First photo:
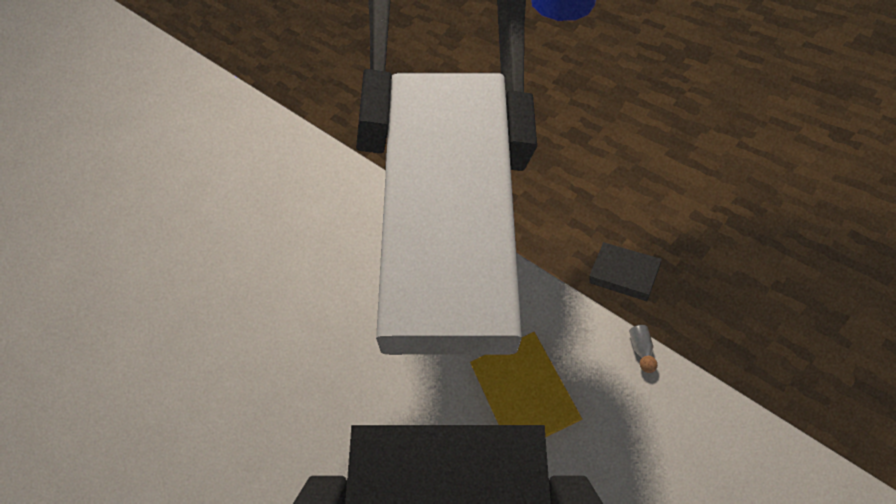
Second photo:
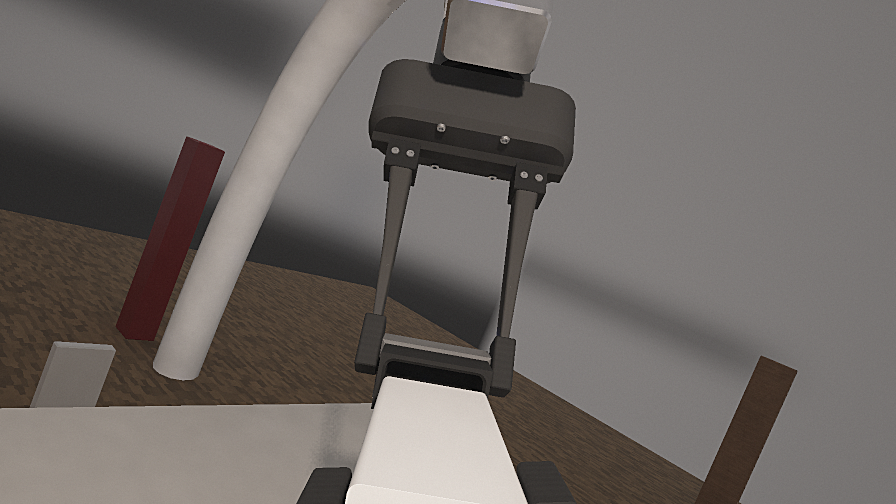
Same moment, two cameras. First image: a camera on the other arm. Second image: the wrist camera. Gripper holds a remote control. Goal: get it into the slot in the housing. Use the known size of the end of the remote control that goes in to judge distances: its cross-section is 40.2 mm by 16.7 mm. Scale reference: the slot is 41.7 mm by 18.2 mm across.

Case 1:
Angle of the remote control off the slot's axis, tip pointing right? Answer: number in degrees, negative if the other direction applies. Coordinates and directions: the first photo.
0

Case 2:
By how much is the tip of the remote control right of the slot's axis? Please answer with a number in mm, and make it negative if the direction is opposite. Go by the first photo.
0.3

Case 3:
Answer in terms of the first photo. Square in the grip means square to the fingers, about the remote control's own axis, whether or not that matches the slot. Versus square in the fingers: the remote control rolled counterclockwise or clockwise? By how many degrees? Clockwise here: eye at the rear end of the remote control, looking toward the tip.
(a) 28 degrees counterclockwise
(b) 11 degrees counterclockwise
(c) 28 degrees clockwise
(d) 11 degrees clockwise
d

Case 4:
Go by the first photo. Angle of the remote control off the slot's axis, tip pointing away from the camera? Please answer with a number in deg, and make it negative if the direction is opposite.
0

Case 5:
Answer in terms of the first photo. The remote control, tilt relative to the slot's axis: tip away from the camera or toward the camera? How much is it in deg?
0 degrees

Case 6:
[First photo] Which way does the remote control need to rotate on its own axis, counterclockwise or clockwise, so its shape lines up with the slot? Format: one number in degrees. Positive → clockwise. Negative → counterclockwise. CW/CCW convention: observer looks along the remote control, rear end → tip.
0

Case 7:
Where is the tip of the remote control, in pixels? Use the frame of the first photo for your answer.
(448, 345)

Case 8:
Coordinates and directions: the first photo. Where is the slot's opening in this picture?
(447, 434)

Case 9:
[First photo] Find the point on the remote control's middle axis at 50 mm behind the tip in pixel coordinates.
(448, 197)

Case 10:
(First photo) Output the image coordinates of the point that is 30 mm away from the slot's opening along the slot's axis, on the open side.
(447, 327)

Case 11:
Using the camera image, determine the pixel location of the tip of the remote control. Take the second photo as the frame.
(431, 406)

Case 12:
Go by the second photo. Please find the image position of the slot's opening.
(432, 390)

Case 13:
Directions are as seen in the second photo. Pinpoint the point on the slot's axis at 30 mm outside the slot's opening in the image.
(432, 411)

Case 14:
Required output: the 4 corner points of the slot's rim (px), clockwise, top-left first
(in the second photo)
(387, 360), (484, 377), (476, 419), (379, 402)

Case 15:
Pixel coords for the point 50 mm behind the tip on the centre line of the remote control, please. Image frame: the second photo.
(433, 455)

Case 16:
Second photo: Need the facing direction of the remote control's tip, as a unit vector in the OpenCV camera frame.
[-0.04, -0.02, 1.00]

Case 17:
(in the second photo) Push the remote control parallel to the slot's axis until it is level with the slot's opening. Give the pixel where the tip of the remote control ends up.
(431, 389)

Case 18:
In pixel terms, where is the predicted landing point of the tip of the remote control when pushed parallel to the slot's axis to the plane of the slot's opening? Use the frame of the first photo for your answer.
(448, 434)
